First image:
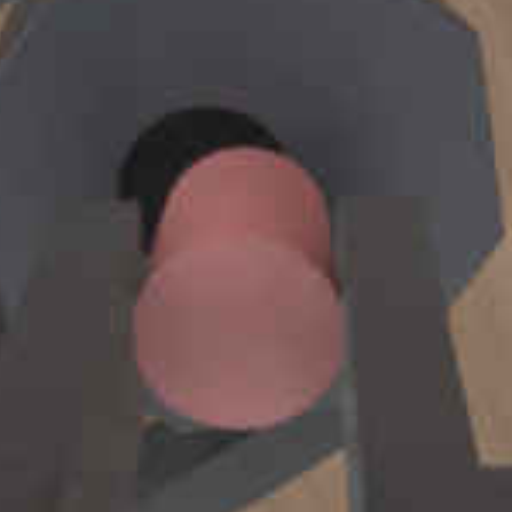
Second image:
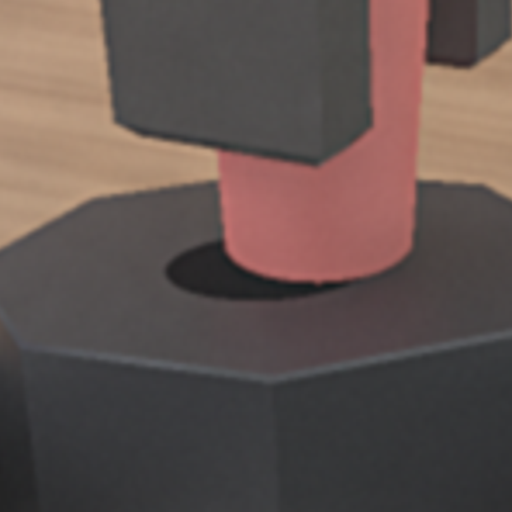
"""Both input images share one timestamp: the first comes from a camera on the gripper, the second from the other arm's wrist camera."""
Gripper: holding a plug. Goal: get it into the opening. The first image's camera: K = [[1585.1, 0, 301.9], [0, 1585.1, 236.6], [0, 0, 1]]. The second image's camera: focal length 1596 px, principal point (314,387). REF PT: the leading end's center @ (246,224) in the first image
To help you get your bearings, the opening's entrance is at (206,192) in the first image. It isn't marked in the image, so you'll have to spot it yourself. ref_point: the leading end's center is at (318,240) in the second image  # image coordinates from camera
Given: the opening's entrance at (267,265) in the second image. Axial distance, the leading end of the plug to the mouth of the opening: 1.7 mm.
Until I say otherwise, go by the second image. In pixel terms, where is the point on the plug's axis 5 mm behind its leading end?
(318,191)
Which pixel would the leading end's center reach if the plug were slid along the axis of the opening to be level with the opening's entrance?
(319,257)
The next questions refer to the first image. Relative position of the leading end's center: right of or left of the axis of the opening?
right
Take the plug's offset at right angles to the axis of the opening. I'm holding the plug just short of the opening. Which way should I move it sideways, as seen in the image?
Left.
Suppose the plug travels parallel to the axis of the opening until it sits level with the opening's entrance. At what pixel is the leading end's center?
(245,219)
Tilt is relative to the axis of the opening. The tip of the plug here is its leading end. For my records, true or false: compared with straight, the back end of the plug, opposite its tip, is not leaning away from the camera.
False
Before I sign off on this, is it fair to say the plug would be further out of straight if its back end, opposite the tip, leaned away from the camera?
Yes
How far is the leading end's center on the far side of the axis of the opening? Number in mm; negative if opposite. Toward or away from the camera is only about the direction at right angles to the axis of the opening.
4
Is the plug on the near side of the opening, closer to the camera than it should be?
No
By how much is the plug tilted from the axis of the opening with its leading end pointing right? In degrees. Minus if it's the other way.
5
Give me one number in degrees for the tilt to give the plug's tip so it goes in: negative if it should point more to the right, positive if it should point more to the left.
+5°
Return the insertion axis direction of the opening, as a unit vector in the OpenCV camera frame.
[-0.09, -0.33, 0.94]
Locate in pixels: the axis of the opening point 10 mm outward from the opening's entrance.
(209,221)
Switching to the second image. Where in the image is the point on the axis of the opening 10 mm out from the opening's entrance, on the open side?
(262,163)
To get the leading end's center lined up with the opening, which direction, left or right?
left
